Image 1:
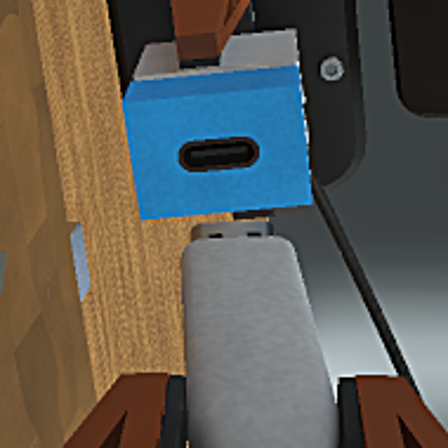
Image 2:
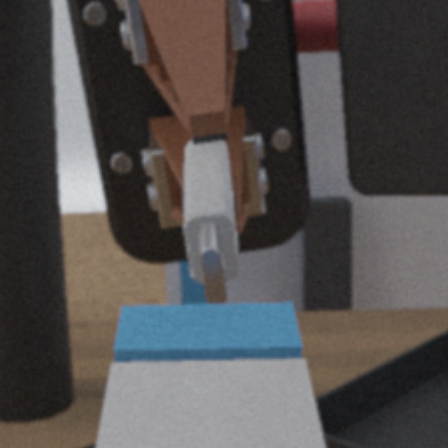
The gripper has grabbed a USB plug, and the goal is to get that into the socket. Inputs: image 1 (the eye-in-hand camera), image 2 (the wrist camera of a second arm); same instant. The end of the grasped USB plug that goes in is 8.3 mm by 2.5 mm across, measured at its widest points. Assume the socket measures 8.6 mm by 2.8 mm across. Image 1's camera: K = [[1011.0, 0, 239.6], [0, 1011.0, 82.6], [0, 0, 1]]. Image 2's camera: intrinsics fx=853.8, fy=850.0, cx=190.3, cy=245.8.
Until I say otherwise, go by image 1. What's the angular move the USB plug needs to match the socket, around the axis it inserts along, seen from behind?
6 degrees counterclockwise
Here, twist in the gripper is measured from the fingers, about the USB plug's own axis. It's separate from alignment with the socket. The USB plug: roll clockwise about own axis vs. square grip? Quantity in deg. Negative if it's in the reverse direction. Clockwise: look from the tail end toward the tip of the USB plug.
0
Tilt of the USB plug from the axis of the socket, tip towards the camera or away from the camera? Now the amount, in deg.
Away, 1 degree
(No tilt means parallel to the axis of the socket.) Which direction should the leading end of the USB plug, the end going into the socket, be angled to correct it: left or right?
right
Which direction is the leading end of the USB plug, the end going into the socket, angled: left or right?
left
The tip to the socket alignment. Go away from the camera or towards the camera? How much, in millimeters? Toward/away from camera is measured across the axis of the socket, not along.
Away, 1.4 mm
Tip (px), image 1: [232, 232]
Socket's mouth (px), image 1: [218, 154]
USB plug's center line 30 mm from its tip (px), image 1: [262, 425]
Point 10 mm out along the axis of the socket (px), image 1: [214, 189]
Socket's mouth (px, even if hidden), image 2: [209, 403]
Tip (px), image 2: [213, 278]
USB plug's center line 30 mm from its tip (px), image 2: [208, 175]
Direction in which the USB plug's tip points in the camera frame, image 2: [0.00, 0.48, -0.88]
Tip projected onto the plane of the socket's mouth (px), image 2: [217, 380]
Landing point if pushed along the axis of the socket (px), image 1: [239, 145]
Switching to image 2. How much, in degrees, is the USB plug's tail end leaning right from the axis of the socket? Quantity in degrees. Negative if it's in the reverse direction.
0
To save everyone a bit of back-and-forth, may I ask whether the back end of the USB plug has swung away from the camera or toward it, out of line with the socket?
Toward
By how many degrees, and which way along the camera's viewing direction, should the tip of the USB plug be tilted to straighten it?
6° toward the camera
